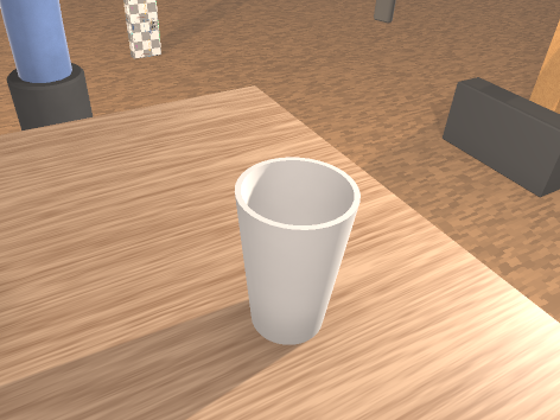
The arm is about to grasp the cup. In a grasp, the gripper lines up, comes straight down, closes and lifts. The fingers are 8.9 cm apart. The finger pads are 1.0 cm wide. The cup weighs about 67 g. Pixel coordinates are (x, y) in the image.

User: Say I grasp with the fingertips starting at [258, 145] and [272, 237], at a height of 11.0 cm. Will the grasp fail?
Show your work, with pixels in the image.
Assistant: Way in: clear.
Between the pads: nothing. They close 0.4 cm short of it.
Answer: Yes
